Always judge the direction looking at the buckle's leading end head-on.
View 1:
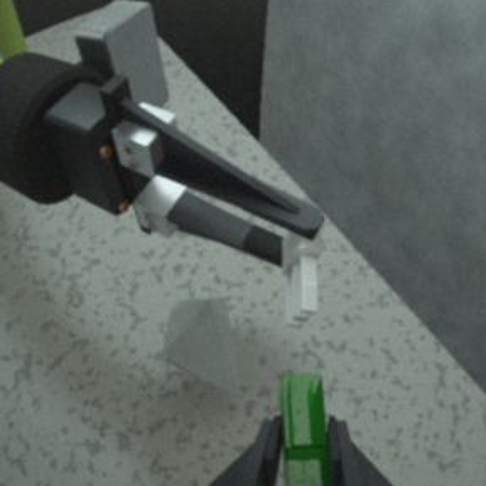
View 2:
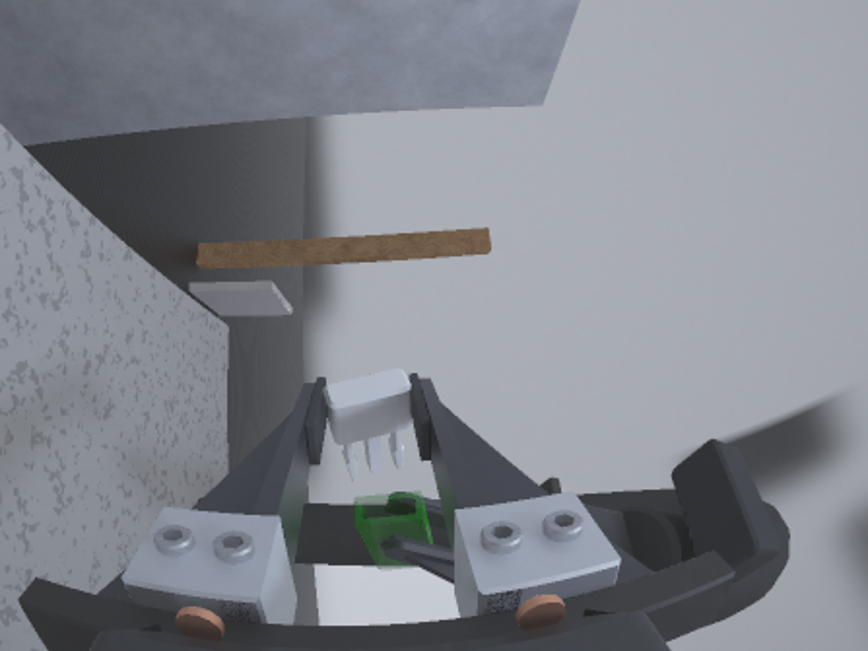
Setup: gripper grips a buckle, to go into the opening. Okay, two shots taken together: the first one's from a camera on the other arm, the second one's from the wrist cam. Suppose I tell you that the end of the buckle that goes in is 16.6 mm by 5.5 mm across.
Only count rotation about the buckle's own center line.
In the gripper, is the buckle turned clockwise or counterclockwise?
clockwise
